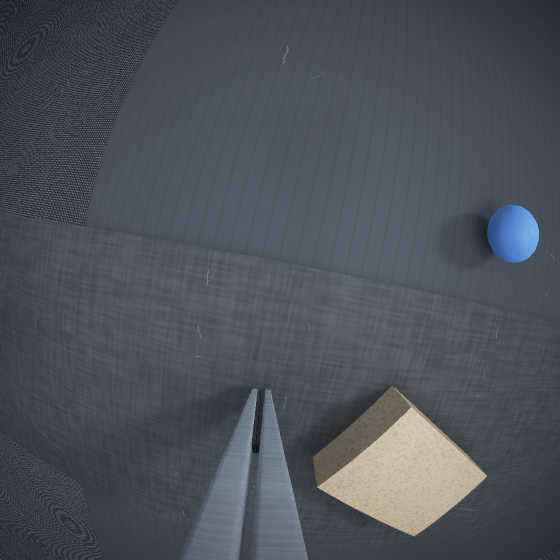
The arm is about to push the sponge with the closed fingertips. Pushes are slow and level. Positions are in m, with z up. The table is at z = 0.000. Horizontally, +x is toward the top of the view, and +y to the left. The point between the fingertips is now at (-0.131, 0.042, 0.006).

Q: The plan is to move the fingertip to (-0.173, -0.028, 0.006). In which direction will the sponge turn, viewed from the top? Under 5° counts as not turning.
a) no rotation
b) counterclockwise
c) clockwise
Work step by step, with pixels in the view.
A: The push goes from (261, 393) to (381, 450).
In the view, it goes mostly right.
The center of mass is at (407, 472). Projected to the push's height, it's at (403, 465).
The push's line passes through the center of mass.
Pushing right, through the center of mass, slides it with almost no turn.
Answer: a

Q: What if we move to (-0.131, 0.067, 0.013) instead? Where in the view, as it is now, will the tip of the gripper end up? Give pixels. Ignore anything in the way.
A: (213, 397)
